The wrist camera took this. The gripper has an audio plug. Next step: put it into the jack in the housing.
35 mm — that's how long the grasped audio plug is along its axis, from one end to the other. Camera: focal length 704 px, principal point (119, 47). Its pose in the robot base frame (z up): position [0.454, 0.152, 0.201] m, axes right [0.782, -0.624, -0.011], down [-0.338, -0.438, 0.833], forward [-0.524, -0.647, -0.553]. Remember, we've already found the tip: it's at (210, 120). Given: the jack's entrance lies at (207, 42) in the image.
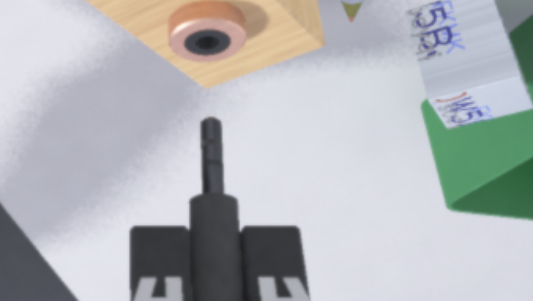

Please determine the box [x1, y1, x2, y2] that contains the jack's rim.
[195, 36, 219, 49]
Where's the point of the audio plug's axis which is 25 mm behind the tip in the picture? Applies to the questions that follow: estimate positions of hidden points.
(215, 274)
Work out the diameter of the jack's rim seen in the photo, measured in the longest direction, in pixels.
24 px
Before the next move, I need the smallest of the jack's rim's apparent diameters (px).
13 px
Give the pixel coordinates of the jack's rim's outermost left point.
(195, 43)
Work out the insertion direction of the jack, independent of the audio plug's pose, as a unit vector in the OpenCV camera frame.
[0.01, -0.83, 0.55]
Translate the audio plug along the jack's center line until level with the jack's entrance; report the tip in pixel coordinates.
(205, 45)
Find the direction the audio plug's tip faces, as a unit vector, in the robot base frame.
[0.03, -0.02, -1.00]
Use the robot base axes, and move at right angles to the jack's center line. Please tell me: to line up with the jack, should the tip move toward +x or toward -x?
+x
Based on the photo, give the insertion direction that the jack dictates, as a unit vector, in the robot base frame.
[0.00, 0.00, -1.00]
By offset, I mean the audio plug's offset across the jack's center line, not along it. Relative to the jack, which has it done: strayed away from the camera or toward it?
away
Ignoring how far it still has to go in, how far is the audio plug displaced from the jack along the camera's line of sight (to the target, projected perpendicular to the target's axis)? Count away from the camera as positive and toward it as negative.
+1.0 mm
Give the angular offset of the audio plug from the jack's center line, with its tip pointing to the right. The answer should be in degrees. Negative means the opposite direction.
2
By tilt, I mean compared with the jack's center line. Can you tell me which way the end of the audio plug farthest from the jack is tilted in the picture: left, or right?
Left
